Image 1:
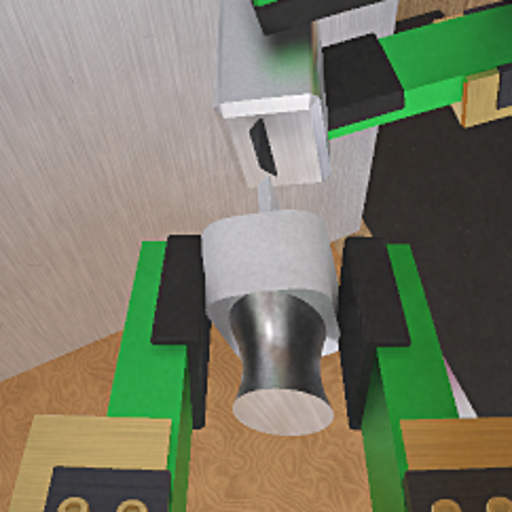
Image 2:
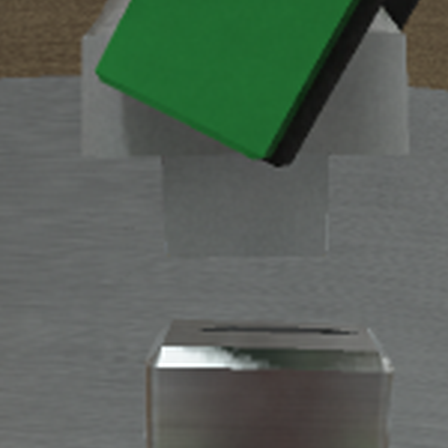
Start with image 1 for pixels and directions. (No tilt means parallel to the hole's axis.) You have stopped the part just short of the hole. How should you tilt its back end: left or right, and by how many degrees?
Left, 3°

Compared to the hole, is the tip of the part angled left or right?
Left.

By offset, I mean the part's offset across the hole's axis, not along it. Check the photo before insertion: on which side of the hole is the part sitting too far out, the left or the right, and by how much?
The right, 2 mm

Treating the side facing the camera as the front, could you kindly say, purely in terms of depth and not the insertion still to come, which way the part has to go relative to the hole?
Toward the front
